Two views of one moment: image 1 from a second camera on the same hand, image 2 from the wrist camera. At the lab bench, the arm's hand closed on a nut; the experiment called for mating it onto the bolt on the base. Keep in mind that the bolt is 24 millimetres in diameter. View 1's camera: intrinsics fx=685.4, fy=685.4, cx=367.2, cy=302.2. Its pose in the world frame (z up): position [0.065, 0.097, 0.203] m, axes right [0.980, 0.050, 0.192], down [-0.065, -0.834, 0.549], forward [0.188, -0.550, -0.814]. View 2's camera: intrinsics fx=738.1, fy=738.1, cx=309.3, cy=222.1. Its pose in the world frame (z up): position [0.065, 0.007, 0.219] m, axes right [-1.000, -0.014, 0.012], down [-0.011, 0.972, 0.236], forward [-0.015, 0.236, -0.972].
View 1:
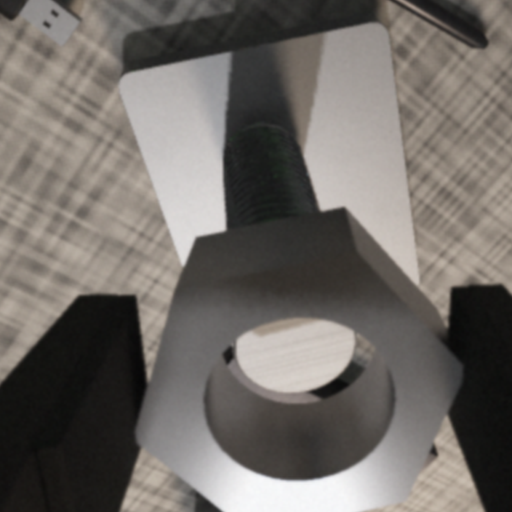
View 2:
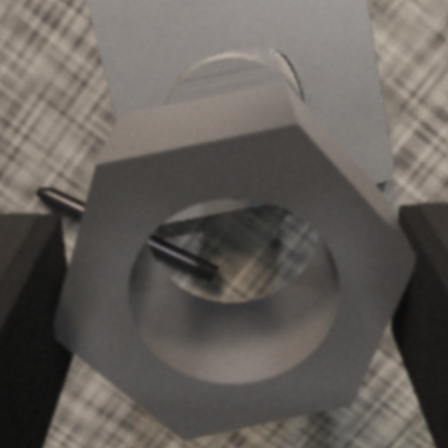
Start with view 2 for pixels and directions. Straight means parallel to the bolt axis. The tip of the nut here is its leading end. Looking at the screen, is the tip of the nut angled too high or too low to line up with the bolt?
Too high
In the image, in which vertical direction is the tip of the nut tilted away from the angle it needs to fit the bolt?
Up
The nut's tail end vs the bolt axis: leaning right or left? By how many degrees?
5.3 degrees right
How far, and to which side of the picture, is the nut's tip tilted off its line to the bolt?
5.3° to the left
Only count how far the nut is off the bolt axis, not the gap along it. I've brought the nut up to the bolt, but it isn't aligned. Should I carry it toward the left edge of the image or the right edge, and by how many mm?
The left edge, 1 mm
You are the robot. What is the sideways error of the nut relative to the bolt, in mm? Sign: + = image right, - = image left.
+1 mm
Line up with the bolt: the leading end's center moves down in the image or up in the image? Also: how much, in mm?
13 mm up
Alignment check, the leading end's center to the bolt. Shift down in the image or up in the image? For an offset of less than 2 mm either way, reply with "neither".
up
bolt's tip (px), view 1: (296, 346)
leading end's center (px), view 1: (298, 335)
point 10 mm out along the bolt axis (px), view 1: (302, 381)
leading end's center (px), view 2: (233, 226)
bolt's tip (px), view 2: (234, 127)
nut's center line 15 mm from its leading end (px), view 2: (235, 275)
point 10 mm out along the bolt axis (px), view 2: (228, 135)
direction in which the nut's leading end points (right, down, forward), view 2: [-0.10, -0.40, 0.91]
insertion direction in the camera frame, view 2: [-0.01, -0.24, 0.97]
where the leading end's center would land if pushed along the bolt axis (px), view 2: (241, 206)
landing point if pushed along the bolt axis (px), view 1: (290, 289)
